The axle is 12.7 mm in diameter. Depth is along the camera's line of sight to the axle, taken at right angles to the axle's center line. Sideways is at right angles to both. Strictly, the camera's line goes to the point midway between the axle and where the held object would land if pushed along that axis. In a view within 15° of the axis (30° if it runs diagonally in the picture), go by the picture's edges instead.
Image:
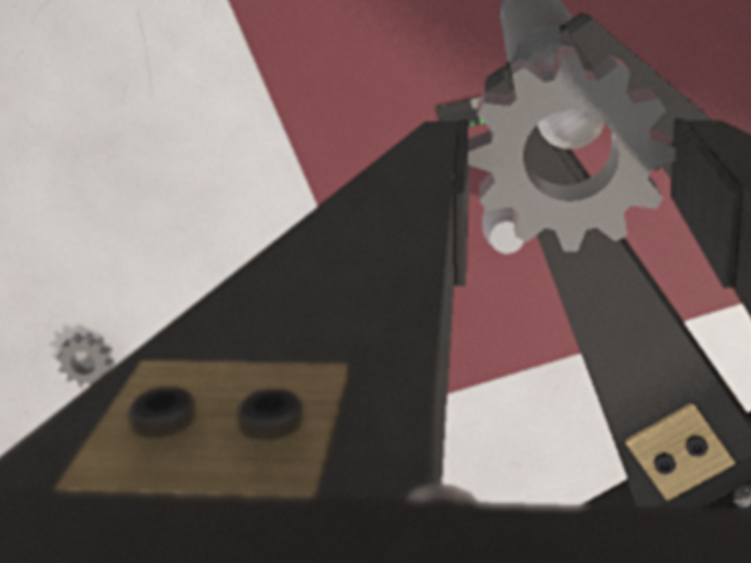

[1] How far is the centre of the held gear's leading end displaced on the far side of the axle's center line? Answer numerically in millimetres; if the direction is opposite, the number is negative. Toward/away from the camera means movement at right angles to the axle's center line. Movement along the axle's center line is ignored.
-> 0.4

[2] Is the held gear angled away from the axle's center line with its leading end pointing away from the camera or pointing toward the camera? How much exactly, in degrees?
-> 0°

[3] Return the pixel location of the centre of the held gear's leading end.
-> (566, 142)

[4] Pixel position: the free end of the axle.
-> (572, 118)

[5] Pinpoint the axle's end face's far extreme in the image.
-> (579, 140)

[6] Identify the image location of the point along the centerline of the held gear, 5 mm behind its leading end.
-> (568, 150)

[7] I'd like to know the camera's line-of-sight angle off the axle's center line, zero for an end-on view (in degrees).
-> 16

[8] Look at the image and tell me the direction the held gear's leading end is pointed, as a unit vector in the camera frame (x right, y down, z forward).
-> [0.07, -0.26, 0.96]

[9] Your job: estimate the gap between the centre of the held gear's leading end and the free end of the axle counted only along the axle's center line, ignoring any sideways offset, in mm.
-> 11.4

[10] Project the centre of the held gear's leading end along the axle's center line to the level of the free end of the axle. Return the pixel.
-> (560, 125)
